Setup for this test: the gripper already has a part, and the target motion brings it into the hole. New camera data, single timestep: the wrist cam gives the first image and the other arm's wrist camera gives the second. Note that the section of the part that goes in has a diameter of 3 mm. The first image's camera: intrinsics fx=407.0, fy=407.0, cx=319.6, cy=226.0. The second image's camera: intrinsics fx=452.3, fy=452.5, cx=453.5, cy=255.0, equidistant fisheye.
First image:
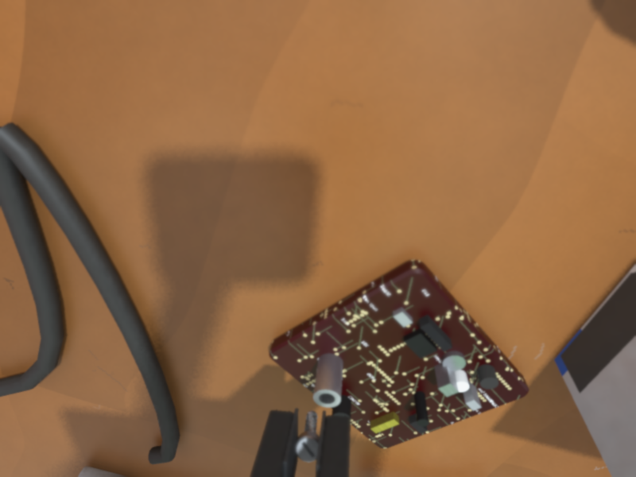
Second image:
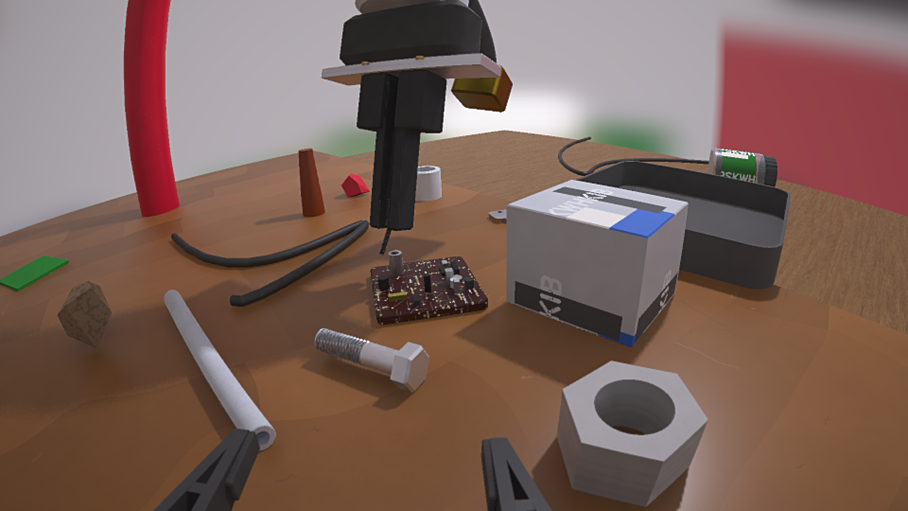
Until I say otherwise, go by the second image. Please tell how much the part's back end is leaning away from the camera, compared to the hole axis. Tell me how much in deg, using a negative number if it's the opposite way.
26
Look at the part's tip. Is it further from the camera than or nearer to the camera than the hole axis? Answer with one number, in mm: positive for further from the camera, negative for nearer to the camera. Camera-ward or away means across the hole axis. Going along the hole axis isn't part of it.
-2.7
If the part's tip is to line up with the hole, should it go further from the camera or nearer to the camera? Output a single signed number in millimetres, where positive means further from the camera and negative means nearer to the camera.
2.7
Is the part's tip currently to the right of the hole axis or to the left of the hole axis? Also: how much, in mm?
Left, 7.1 mm
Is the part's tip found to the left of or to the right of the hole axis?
Left
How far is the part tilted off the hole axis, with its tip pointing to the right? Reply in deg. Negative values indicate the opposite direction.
-23
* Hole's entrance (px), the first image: (326, 398)
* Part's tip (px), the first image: (312, 416)
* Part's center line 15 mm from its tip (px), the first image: (309, 442)
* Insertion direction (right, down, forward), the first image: [0.10, -0.51, 0.85]
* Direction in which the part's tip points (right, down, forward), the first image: [0.03, 0.06, 1.00]
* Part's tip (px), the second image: (381, 254)
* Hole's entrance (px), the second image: (394, 253)
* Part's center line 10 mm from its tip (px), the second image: (387, 236)
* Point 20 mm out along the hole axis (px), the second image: (391, 217)
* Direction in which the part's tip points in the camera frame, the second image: [-0.28, 0.95, -0.10]
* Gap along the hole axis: 0.9 mm
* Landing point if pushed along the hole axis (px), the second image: (381, 256)
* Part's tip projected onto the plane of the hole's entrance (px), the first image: (312, 412)
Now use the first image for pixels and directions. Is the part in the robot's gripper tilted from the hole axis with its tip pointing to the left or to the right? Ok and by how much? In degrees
Left, 1°
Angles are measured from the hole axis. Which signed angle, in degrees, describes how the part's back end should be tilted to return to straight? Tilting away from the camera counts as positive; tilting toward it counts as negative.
+35°
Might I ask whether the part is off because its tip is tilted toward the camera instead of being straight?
No
